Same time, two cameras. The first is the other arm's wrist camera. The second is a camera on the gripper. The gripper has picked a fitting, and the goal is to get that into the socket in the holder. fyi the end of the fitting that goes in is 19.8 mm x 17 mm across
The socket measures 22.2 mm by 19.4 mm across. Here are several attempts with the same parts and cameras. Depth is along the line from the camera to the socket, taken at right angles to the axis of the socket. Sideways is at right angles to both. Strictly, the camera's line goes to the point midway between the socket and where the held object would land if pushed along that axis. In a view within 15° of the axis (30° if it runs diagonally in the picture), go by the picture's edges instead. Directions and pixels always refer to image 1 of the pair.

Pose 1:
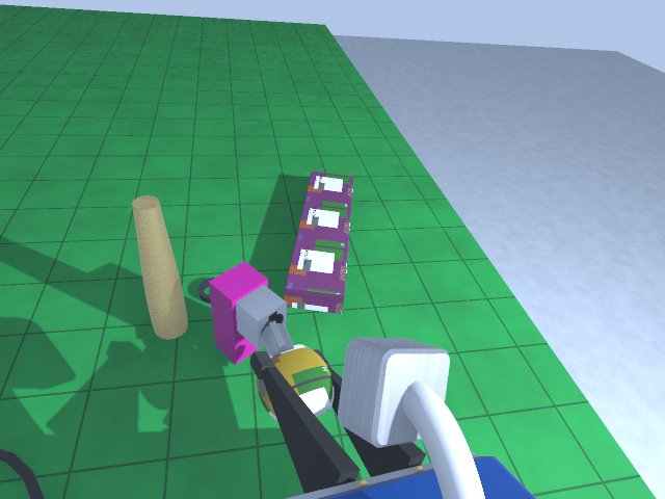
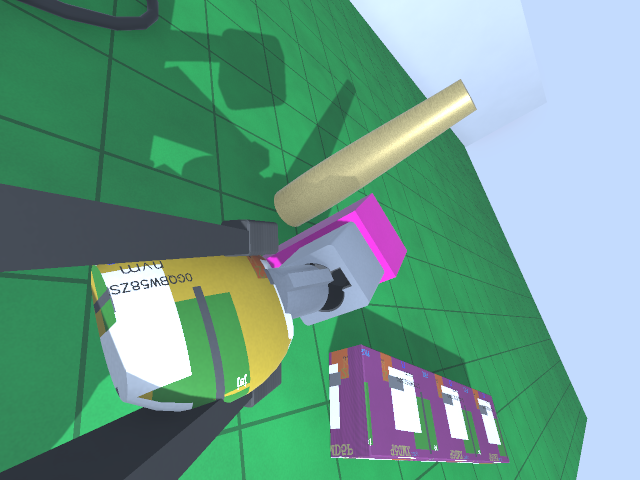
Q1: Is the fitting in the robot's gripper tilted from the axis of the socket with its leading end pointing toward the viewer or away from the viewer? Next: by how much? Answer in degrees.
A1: 13° away
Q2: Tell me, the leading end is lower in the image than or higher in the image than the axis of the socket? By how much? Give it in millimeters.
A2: 2 mm lower
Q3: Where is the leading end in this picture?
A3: (273, 331)

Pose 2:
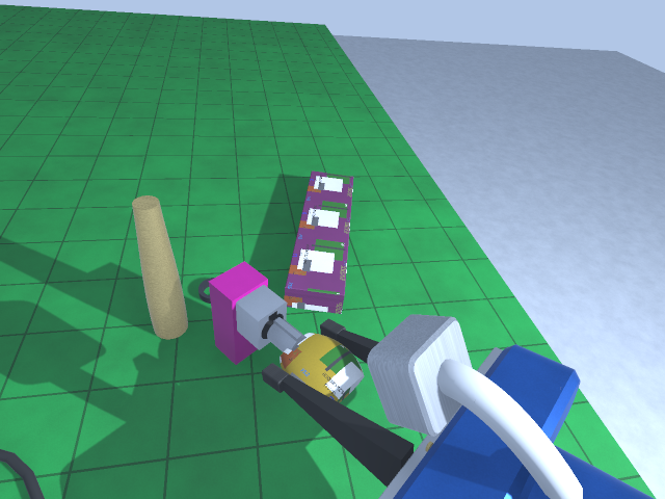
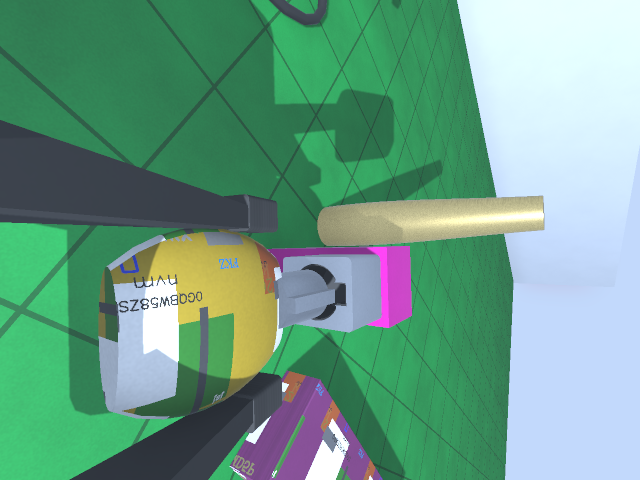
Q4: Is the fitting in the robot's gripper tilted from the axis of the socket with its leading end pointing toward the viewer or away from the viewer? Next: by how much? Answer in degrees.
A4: 0°
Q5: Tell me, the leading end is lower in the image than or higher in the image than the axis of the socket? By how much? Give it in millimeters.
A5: 0 mm
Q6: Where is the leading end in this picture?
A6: (276, 329)

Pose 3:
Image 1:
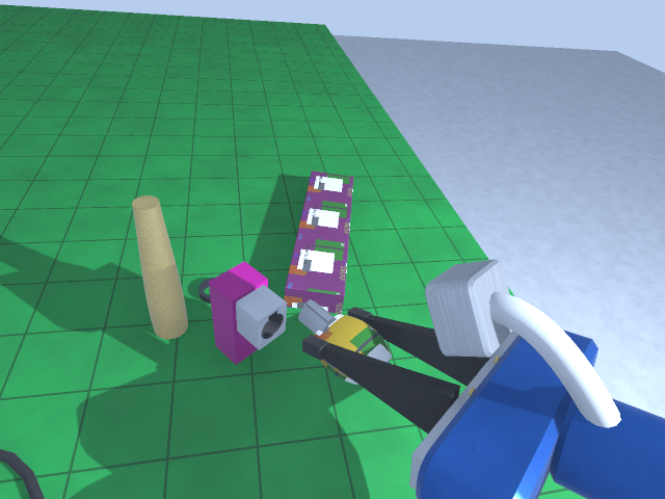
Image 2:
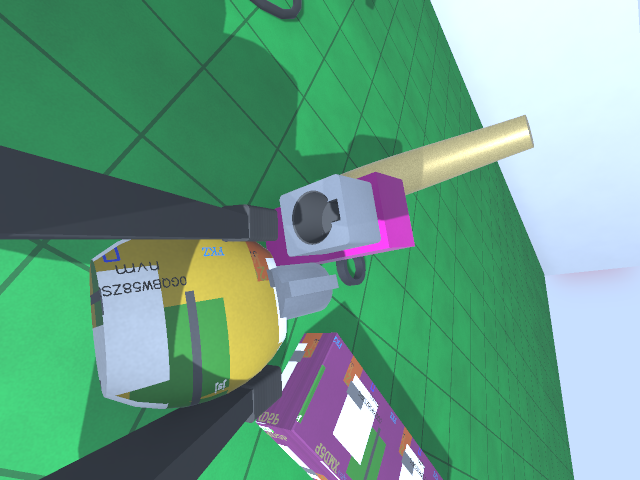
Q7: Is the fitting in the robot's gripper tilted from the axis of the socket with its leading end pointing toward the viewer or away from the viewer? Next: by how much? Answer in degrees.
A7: 3° toward
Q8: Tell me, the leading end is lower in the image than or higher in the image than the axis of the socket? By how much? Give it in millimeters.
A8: 23 mm higher
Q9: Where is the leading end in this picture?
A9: (306, 310)

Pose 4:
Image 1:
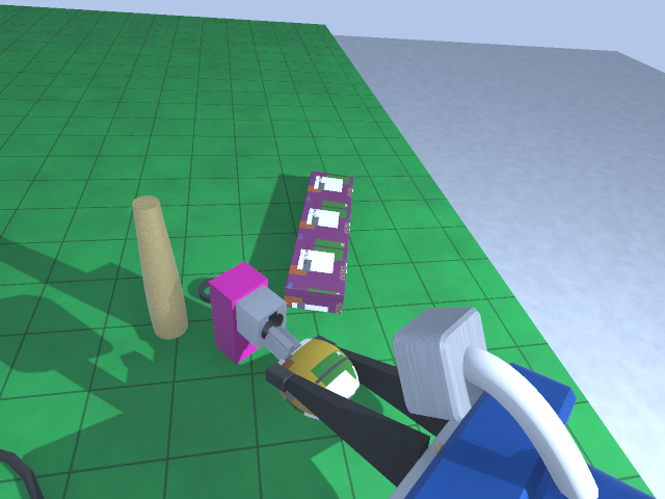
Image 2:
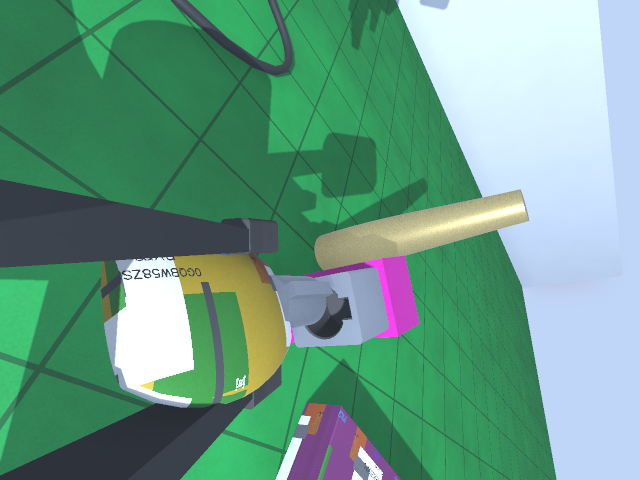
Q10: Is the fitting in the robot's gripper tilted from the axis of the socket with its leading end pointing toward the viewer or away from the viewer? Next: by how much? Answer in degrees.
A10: 6° away
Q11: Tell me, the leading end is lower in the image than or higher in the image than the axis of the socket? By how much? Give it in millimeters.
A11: 4 mm lower
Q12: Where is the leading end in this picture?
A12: (274, 336)
